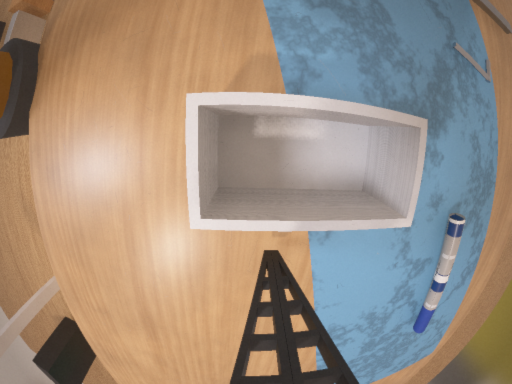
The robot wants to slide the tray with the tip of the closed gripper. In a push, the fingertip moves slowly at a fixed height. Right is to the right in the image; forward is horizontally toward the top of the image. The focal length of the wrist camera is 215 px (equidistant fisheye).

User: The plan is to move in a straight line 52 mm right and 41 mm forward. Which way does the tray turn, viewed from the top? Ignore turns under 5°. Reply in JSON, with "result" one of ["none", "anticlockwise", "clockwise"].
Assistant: {"result": "anticlockwise"}
